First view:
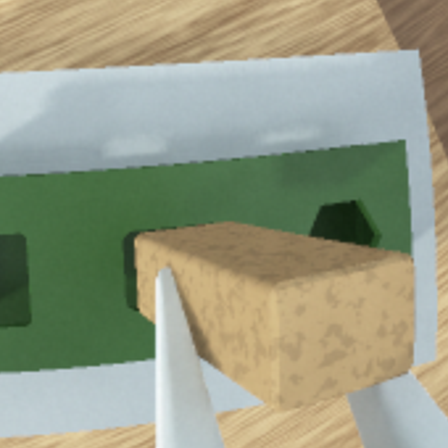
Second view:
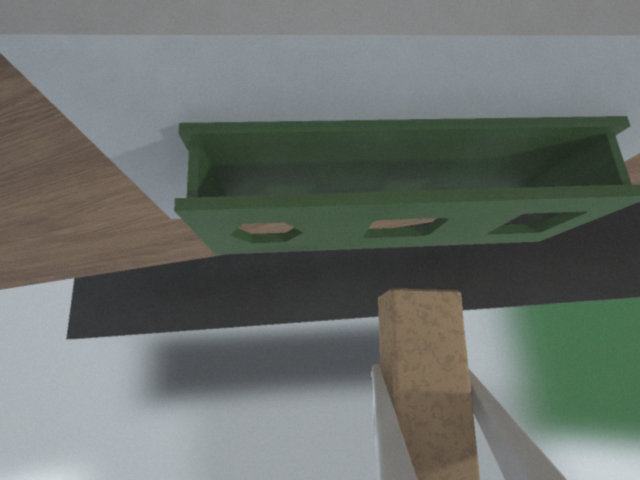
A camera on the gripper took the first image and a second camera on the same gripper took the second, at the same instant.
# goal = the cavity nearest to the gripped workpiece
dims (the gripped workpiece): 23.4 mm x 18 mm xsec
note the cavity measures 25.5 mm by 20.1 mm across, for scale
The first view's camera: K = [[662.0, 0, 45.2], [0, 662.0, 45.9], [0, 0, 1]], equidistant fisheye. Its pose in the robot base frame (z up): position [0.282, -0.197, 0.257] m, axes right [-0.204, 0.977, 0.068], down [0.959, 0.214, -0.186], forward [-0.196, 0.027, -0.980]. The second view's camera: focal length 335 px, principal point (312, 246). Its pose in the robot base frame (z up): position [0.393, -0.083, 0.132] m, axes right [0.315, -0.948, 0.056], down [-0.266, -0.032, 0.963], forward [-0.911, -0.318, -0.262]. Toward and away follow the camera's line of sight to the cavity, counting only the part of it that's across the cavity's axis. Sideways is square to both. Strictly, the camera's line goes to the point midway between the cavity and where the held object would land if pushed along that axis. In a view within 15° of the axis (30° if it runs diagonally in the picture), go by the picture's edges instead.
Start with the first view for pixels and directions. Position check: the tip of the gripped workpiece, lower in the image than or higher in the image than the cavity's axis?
higher
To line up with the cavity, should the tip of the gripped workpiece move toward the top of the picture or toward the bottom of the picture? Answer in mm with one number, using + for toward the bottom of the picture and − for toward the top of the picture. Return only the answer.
1.2
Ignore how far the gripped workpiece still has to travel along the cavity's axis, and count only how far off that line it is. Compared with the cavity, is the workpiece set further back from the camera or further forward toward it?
Further forward
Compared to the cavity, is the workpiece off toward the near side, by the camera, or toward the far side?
Toward the near side, 4.2 mm.
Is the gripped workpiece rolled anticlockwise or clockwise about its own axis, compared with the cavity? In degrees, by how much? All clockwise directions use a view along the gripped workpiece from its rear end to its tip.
anticlockwise, 1°
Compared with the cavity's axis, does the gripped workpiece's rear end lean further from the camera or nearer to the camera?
further
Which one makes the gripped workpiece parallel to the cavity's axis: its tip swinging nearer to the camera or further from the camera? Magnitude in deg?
further, 5°
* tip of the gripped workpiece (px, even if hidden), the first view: (188, 267)
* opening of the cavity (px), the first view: (174, 266)
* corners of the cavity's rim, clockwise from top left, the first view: (122, 232), (221, 221), (225, 299), (126, 311)
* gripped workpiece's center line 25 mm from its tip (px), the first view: (237, 288)
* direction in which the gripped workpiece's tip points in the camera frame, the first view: [-0.15, 0.16, 0.97]
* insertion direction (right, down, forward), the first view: [-0.07, 0.19, 0.98]
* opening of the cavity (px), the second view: (403, 228)
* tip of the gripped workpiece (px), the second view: (416, 293)
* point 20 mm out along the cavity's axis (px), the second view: (410, 285)
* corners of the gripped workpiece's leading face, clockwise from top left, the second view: (379, 295), (391, 288), (459, 290), (438, 297)
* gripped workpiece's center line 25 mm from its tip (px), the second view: (421, 371)
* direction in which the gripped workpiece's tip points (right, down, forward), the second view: [0.03, -0.96, 0.29]
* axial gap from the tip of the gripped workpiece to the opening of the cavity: 22.3 mm
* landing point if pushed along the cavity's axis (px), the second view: (408, 231)
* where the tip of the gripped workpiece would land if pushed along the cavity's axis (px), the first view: (163, 255)
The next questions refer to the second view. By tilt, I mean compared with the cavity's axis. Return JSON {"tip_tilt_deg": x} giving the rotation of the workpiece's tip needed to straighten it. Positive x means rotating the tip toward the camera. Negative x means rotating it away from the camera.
{"tip_tilt_deg": 3}
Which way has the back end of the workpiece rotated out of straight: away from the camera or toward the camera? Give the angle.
Toward the camera, 3°
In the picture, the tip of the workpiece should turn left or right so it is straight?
left
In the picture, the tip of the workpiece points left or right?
right
